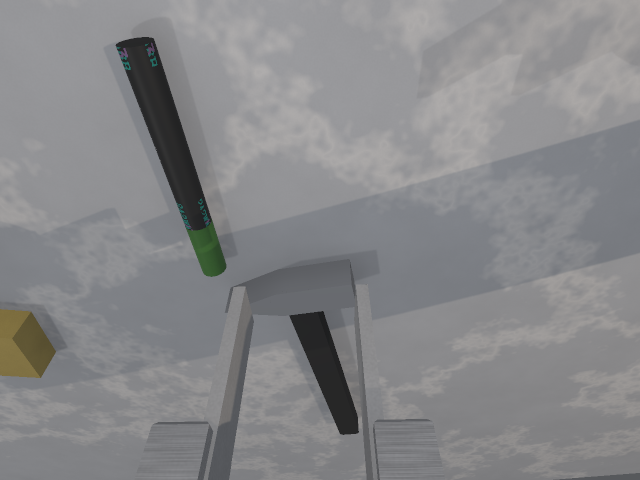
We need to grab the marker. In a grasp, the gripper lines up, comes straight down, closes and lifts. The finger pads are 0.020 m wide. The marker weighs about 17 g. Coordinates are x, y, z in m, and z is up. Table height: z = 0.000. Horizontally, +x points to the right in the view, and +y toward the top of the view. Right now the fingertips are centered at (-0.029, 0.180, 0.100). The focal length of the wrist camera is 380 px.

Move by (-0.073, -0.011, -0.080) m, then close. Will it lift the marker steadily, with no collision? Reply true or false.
false

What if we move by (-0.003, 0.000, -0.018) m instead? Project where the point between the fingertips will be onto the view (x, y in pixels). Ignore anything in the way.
(296, 268)

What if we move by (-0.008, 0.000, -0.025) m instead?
(284, 254)
